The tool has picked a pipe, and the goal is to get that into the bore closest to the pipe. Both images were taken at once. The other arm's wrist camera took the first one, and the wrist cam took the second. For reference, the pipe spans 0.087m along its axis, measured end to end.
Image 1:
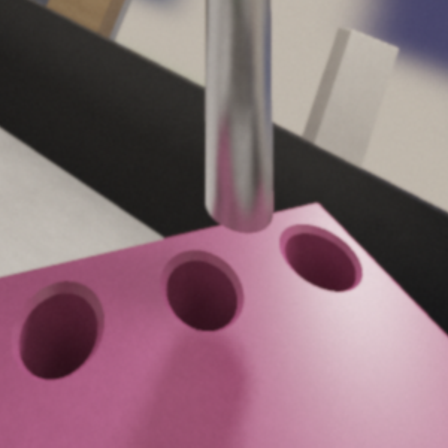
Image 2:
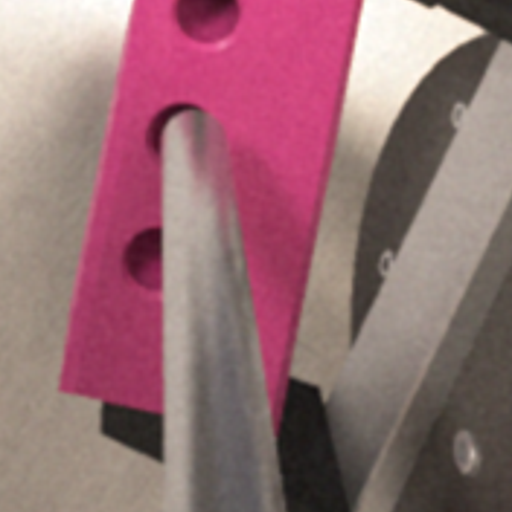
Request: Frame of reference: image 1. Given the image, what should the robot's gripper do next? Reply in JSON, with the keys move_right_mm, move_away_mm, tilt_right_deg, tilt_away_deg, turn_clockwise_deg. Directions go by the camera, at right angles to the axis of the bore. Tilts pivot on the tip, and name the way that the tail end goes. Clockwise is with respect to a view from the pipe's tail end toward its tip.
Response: {"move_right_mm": -5.6, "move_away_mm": -2.7, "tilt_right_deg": 0, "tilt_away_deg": 0, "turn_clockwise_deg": 0}
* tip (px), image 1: [238, 206]
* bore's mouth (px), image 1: [201, 286]
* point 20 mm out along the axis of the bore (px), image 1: [200, 150]
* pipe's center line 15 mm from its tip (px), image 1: [238, 106]
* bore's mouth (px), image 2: [183, 139]
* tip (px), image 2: [194, 143]
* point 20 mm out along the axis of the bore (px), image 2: [188, 232]
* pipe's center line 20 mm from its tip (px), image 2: [203, 248]
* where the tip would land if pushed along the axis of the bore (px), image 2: [191, 101]
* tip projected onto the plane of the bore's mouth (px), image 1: [239, 277]
